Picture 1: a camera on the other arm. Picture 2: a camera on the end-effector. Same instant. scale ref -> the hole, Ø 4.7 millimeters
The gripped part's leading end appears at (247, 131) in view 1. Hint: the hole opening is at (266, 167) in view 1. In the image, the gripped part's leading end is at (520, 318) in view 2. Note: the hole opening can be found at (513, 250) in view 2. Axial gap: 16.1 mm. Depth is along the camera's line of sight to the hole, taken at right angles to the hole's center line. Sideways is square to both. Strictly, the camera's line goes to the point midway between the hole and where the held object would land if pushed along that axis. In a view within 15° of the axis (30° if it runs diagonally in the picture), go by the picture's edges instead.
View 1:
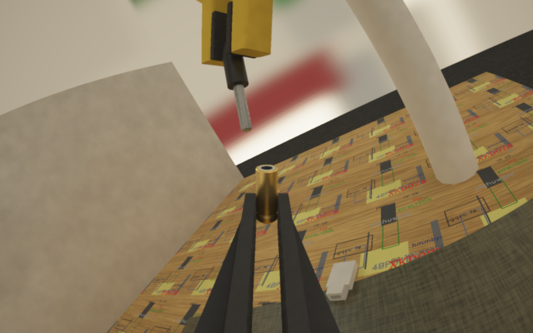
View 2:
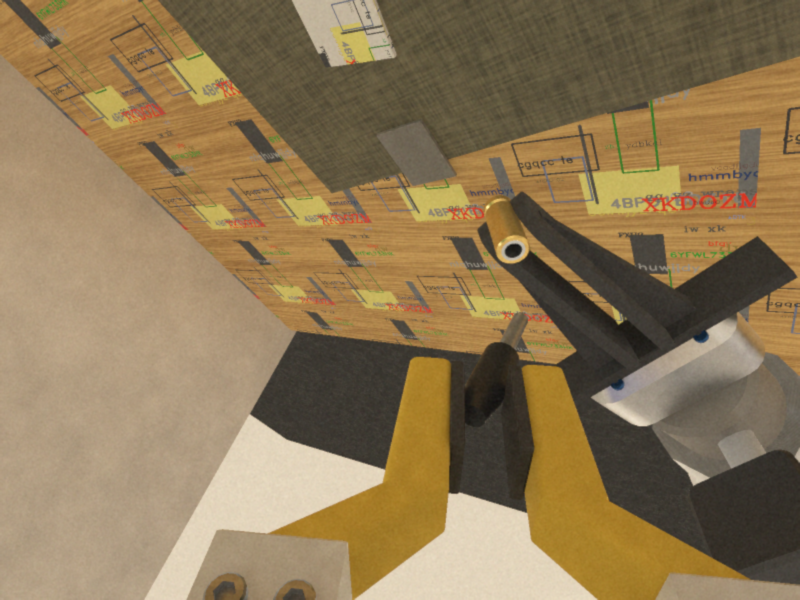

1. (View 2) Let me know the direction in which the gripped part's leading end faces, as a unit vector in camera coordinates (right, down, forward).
[0.42, -0.45, 0.79]
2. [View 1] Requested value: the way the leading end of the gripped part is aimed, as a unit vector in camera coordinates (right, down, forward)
[0.20, 0.97, -0.12]
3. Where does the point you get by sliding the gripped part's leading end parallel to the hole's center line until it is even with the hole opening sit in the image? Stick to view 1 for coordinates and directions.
(247, 173)
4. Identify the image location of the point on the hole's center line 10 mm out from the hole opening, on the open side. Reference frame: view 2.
(521, 273)
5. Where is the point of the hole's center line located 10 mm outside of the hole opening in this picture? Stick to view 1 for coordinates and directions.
(266, 143)
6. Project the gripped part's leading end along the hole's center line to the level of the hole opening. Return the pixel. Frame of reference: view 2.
(508, 279)
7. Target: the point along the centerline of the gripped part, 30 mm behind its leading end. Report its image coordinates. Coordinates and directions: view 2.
(485, 389)
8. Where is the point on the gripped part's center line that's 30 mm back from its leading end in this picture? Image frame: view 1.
(233, 58)
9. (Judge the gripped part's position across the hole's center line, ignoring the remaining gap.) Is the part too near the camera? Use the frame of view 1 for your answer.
Yes
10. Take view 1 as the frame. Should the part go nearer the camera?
No
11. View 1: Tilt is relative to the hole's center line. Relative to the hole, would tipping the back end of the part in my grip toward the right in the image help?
Yes
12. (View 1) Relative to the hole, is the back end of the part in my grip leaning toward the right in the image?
No
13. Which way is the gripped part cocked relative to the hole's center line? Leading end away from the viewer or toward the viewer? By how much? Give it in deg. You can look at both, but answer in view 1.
toward, 26°
